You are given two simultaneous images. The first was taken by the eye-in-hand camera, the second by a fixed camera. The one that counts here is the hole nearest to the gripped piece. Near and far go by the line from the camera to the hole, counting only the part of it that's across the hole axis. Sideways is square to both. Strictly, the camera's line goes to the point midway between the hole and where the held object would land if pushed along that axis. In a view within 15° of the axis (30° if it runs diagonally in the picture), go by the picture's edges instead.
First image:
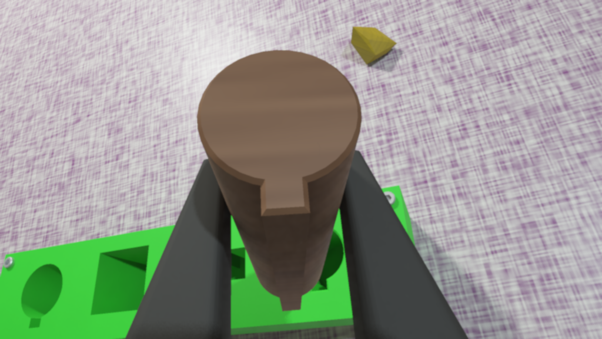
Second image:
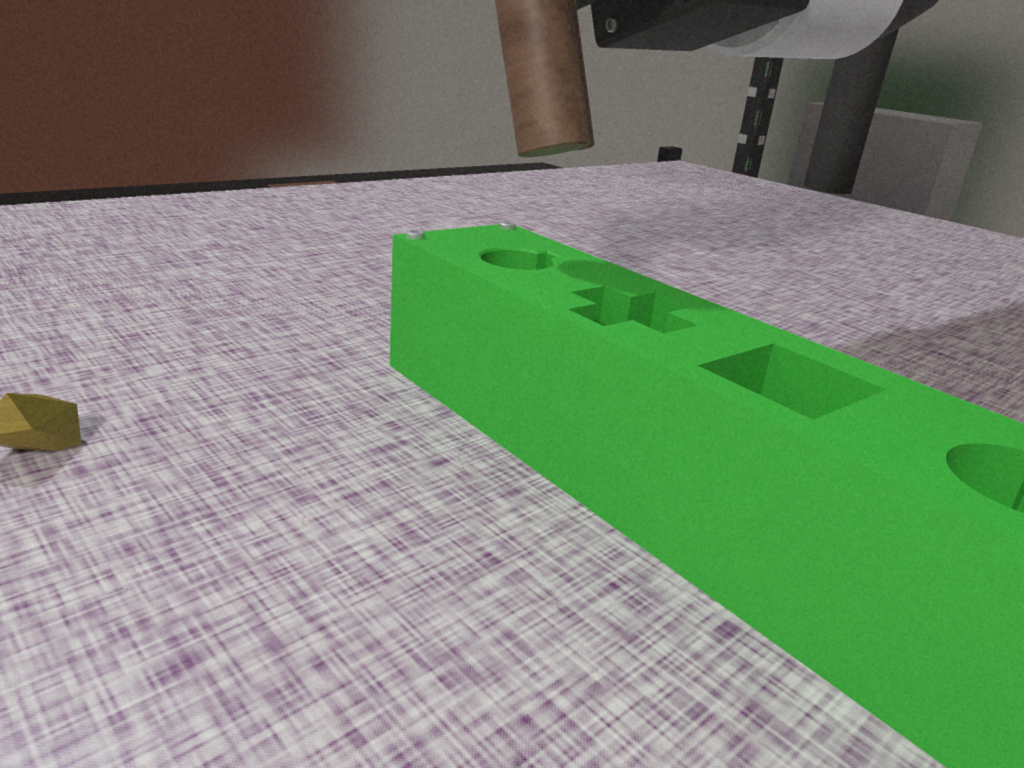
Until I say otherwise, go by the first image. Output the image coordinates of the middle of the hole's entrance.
(316,252)
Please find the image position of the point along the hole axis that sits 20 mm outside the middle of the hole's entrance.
(300,242)
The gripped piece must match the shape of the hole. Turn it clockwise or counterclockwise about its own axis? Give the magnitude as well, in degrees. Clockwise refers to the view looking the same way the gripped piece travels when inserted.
clockwise, 1°
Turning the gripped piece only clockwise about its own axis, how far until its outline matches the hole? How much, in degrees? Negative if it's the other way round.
1
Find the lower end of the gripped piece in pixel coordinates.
(288,264)
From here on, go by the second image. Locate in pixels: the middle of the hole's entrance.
(517,258)
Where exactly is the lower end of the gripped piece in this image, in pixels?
(554,150)
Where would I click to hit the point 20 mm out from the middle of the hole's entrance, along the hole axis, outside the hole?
(523,195)
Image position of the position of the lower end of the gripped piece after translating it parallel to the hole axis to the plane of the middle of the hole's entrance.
(542,255)
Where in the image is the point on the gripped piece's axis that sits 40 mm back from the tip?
(535,15)
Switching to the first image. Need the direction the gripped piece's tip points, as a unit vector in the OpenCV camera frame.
[-0.01, 0.45, 0.89]
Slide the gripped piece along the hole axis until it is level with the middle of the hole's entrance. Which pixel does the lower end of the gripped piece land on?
(317,278)
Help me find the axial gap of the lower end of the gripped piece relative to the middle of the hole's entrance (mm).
33 mm
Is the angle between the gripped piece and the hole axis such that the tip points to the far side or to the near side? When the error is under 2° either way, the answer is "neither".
far side
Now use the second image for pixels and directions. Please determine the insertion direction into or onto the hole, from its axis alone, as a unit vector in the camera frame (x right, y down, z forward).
[-0.09, 0.90, 0.42]
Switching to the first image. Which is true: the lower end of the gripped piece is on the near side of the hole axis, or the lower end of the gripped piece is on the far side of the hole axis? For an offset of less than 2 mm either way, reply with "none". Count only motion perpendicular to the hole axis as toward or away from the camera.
near side
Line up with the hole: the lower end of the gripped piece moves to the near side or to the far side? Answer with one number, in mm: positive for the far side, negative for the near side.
6
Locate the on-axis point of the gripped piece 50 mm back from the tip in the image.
(285,212)
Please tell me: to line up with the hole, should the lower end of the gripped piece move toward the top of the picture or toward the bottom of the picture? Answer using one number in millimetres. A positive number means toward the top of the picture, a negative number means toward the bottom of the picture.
9
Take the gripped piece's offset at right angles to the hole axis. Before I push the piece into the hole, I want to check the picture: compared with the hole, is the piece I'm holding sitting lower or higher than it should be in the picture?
lower
